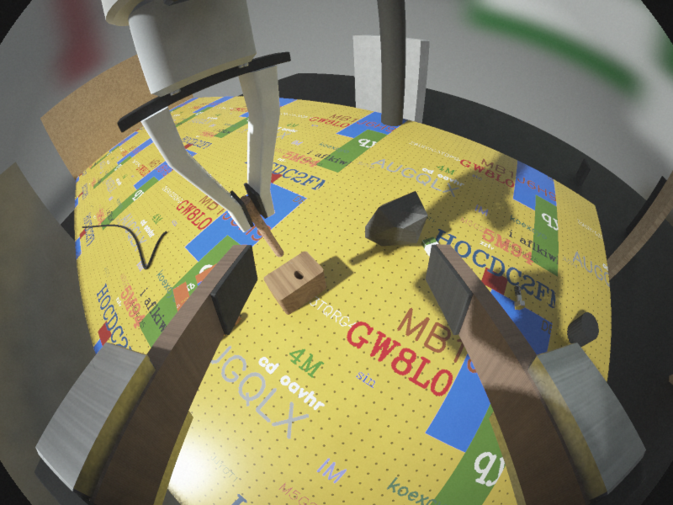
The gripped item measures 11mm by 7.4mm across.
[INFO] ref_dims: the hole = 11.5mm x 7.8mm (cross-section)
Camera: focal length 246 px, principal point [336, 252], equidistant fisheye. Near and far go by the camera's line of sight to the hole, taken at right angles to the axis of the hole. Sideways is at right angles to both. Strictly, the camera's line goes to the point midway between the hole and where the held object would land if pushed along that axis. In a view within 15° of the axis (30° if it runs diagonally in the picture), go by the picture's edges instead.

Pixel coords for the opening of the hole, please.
[298, 274]
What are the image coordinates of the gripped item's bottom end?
[279, 252]
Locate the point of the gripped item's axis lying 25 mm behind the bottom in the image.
[268, 236]
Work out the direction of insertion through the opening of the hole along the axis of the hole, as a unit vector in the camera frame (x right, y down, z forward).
[0.06, 0.61, 0.79]
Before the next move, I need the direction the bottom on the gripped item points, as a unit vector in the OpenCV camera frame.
[0.17, 0.52, 0.84]
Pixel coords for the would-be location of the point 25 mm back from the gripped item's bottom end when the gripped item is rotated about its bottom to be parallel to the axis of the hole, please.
[271, 233]
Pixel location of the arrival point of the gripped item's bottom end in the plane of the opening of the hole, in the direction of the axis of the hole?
[288, 275]
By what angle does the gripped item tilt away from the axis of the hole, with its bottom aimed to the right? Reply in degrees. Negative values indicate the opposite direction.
+7.8
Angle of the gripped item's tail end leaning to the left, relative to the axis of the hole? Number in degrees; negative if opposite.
+7.8
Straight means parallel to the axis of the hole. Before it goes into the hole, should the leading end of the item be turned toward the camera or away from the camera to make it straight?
toward
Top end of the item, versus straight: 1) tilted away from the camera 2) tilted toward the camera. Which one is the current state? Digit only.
2
